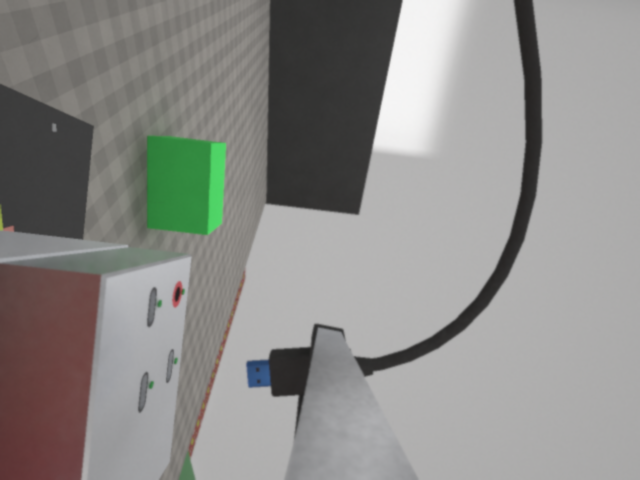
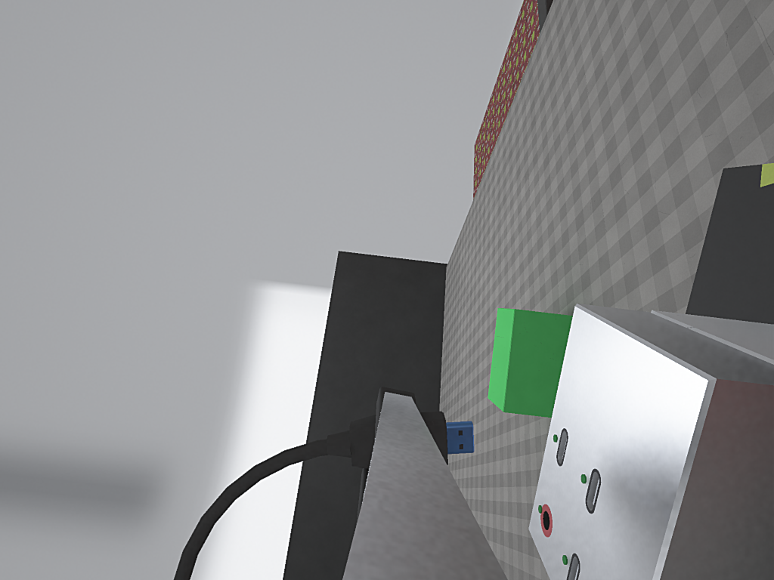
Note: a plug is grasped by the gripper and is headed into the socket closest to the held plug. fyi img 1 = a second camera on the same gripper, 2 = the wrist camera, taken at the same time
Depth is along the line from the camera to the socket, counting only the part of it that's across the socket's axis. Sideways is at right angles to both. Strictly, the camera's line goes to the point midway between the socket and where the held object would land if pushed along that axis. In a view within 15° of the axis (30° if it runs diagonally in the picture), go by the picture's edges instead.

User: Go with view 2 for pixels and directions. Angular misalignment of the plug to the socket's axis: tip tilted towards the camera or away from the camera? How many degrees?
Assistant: 5° towards
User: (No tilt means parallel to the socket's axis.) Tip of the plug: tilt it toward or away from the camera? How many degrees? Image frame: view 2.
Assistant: Away, 5°
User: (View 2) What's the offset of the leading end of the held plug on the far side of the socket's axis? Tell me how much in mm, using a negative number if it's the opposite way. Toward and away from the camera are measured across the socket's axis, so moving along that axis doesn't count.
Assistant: +0.1
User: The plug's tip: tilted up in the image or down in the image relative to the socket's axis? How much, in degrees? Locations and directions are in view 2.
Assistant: 9° up
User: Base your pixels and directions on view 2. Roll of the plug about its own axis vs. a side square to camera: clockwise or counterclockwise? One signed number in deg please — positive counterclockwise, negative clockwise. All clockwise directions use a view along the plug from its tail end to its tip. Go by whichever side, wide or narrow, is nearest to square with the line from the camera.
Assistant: -26
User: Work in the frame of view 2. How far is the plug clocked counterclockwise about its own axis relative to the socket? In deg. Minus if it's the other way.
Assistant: +5
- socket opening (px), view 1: [169, 366]
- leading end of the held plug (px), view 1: [247, 374]
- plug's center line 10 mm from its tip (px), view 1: [281, 372]
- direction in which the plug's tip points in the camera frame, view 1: [-1.00, 0.06, -0.01]
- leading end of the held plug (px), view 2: [473, 436]
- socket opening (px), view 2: [562, 447]
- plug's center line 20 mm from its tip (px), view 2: [394, 441]
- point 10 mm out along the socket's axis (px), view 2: [523, 442]
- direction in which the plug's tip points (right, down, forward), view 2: [1.00, -0.06, -0.01]
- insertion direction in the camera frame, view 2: [0.99, 0.12, 0.01]
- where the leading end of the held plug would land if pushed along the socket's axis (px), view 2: [562, 446]
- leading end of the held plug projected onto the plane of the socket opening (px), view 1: [170, 365]
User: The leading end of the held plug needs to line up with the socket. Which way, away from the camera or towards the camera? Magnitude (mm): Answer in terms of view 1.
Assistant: 0.1 mm towards
